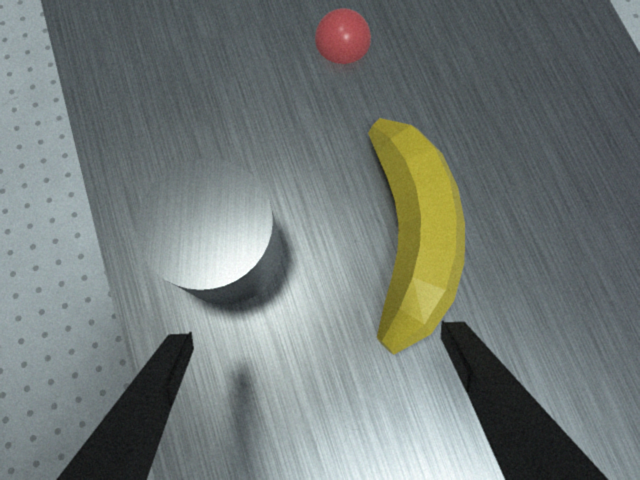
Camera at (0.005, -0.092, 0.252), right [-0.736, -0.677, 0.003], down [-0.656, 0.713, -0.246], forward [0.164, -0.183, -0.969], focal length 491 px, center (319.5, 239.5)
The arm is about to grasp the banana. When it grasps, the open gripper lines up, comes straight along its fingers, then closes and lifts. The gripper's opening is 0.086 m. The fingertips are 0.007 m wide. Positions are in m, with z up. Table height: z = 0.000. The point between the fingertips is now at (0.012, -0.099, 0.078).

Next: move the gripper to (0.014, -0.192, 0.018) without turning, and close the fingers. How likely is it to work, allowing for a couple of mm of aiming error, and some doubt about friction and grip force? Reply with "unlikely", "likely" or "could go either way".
could go either way
